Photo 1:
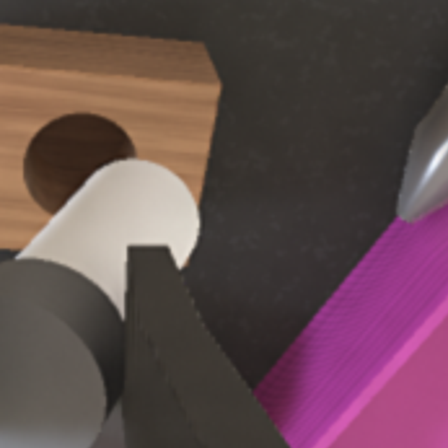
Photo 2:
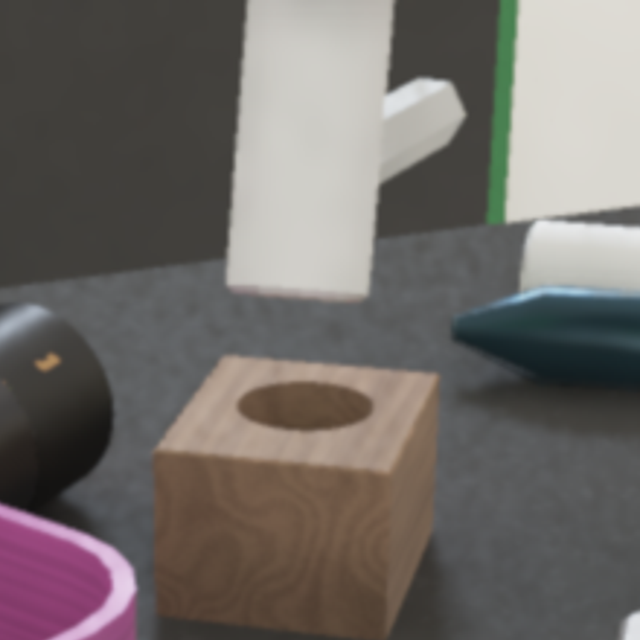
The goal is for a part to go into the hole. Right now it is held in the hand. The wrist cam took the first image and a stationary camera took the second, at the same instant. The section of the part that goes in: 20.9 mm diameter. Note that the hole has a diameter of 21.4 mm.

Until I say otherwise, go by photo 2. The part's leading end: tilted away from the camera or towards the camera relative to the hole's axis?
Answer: towards
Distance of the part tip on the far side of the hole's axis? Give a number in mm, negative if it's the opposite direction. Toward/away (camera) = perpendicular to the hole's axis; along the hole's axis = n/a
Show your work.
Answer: Photo 2: leading end at [296, 297], hole at [305, 405]
Photo 1: leading end at [139, 217], hole at [80, 168]
Let g be the gap along the axis, d the offset away from photo 2's camera, and s the offset to the right in photo 2
s ≈ -1.6 mm
In photo 2 it looks 15.8 mm out along the axis: 0.93 g + 0.36 d = 15.8
In photo 1 it looks 9.3 mm across the axis (right is positive): -1.0 d - 0.03 s = 9.3
Solving: g = 20.6 mm, d = -9.3 mm
So: -9.3
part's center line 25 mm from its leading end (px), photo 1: [93, 277]
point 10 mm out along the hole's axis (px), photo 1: [81, 189]
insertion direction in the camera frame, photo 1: [0.05, -0.50, 0.86]
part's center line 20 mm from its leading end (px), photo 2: [307, 158]
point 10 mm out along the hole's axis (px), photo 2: [306, 344]
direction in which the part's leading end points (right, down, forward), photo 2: [-0.08, 0.98, 0.16]
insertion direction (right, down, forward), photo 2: [0.01, 0.88, 0.48]
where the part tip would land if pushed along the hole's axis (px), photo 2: [293, 427]
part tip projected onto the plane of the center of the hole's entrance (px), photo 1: [131, 171]
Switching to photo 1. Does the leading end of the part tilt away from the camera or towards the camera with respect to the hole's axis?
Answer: away
